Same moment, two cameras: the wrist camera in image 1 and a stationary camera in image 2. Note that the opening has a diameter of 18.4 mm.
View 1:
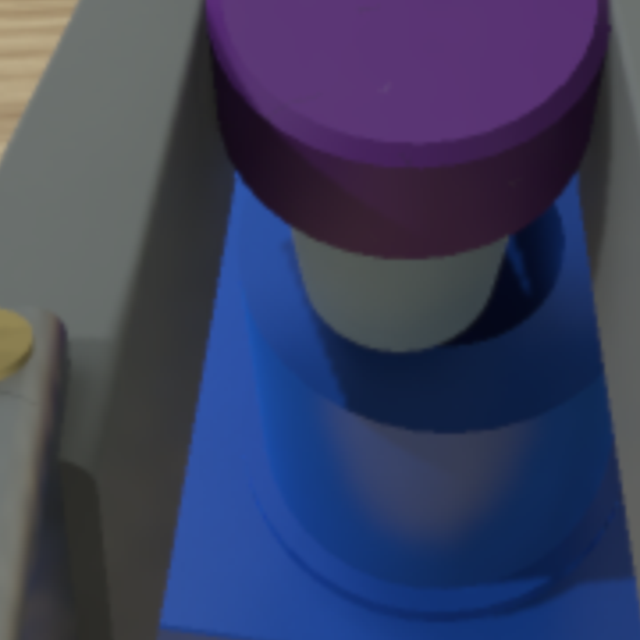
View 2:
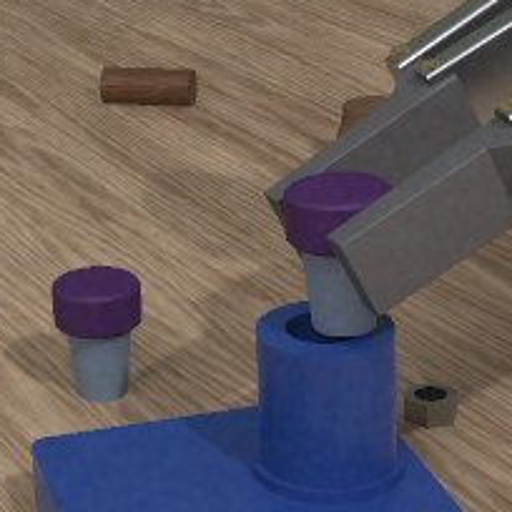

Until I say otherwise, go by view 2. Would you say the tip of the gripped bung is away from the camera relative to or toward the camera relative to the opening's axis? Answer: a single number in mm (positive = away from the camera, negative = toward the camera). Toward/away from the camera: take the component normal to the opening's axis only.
-1.8
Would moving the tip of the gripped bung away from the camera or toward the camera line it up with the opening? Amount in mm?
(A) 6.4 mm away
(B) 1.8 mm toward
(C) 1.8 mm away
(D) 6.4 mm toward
C
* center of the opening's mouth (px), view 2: [324, 327]
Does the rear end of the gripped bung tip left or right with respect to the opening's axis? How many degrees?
left, 1.4°
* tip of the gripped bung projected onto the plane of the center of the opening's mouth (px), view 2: [344, 330]
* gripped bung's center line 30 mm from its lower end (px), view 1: [408, 21]
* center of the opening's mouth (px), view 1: [446, 238]
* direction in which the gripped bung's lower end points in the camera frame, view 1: [-0.04, 0.59, 0.80]
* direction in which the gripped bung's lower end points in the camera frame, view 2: [0.10, 0.95, 0.29]
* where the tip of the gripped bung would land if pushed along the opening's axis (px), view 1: [398, 274]
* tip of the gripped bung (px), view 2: [344, 323]
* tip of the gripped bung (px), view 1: [398, 264]
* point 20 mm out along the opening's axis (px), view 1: [453, 92]
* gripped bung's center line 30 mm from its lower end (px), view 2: [338, 201]
